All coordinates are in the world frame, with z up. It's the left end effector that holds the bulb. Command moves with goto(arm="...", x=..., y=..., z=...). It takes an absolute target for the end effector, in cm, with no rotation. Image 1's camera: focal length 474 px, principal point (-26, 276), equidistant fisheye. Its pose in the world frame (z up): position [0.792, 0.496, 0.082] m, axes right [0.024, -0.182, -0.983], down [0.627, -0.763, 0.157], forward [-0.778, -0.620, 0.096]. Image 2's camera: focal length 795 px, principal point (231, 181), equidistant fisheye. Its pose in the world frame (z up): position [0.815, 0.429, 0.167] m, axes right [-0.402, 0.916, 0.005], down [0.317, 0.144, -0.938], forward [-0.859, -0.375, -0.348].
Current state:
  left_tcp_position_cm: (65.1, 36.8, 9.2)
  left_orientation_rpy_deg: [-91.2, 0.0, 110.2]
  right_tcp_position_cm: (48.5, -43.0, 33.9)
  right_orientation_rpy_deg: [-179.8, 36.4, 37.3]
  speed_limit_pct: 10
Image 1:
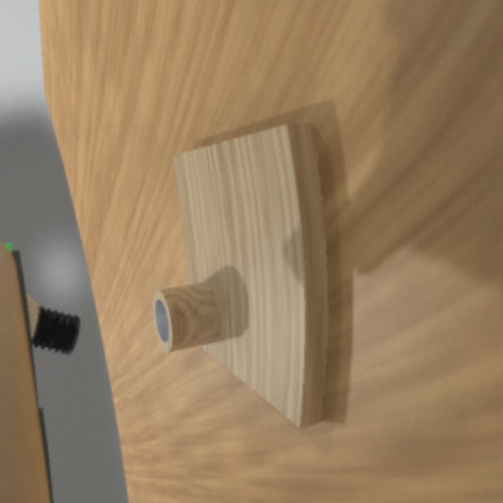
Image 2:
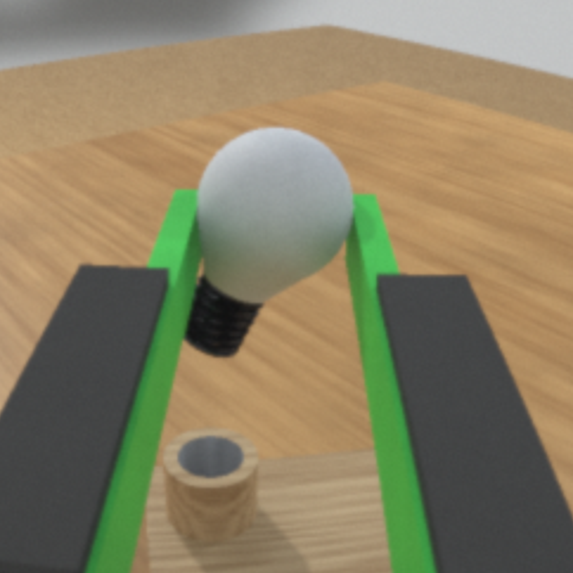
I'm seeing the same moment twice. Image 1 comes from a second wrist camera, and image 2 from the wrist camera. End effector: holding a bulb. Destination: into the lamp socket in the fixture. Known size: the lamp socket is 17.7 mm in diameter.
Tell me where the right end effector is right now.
(48.5, -43.0, 33.9)
